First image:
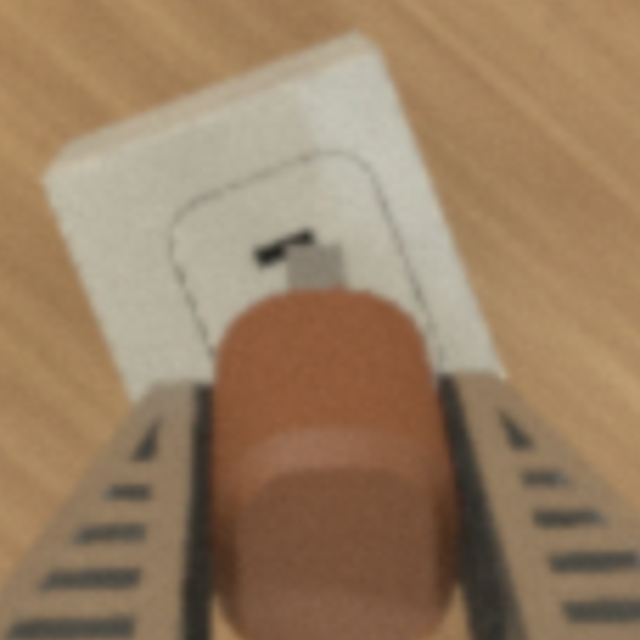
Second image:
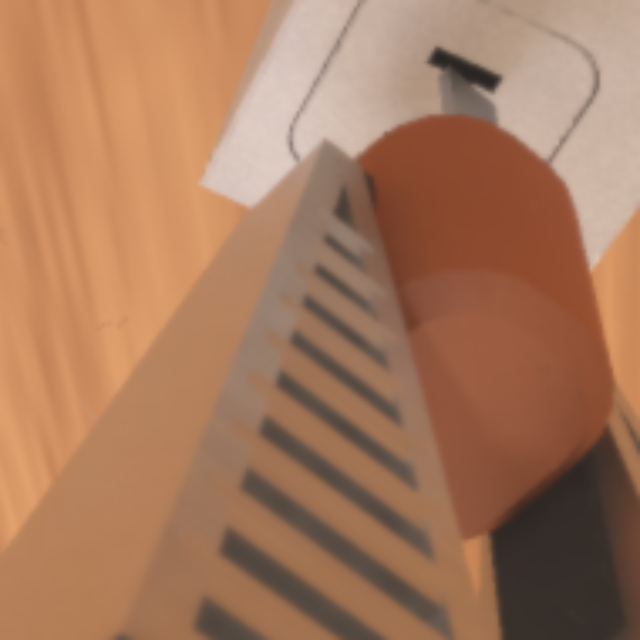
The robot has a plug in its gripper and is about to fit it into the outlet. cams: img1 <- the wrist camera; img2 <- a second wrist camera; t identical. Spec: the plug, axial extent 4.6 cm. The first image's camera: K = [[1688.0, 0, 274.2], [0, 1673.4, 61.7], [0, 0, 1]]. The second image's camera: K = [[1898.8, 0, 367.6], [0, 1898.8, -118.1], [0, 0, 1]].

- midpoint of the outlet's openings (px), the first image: (305,299)
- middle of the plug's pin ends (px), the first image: (314,298)
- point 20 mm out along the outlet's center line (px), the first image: (314,343)
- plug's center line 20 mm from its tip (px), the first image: (322,399)
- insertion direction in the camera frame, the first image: [-0.03, -0.08, 1.00]
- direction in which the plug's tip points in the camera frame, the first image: [-0.02, -0.37, 0.93]
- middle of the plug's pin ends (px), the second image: (421,131)
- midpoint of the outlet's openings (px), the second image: (438,112)
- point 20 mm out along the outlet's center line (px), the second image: (402,255)
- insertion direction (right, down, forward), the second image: [0.20, -0.55, 0.81]
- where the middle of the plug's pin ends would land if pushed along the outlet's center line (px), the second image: (427,110)
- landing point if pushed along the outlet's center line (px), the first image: (313,292)

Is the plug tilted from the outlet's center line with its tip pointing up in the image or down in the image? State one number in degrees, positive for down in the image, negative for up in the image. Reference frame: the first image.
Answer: -17

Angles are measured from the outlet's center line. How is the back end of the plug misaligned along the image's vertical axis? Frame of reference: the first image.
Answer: Tilted down

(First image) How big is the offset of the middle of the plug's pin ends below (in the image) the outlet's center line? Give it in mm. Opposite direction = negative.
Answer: -1

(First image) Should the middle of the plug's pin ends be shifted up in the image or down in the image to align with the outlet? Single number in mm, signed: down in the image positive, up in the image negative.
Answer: 1

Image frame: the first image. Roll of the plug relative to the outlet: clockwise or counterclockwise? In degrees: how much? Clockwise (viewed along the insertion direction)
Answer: clockwise, 19 degrees

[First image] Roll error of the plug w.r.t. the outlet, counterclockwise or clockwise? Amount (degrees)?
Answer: clockwise, 19 degrees
